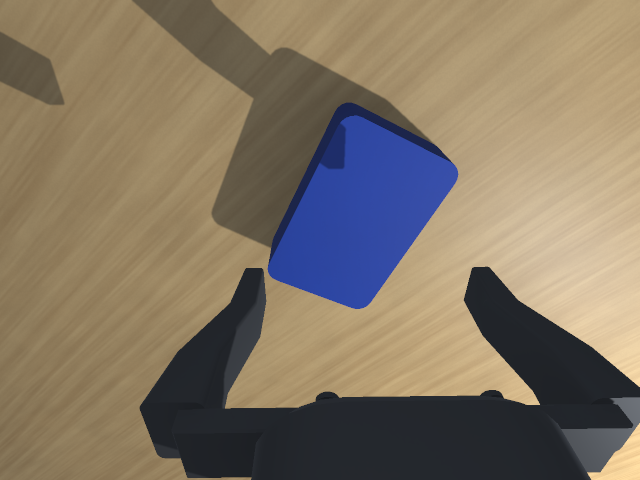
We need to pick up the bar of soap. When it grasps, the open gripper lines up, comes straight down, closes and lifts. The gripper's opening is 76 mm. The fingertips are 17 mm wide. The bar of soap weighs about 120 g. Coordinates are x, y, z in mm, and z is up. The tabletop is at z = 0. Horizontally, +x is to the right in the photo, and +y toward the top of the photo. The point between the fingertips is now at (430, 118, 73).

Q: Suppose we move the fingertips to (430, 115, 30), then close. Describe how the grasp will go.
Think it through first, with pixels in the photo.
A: Open fingertips: (274, 233) and (433, 233)
Their height above the table: 30 mm
Way in: clear.
Between the pads: nothing. They close 3 mm short of it.
Answer: The fingers miss it, and close on air.

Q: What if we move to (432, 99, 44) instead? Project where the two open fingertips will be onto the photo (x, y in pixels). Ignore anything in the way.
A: (279, 279) and (441, 278)

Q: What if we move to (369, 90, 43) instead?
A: (147, 293) and (306, 292)

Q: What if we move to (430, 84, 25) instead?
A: (279, 279) and (422, 279)

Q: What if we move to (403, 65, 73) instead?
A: (212, 381) and (383, 379)
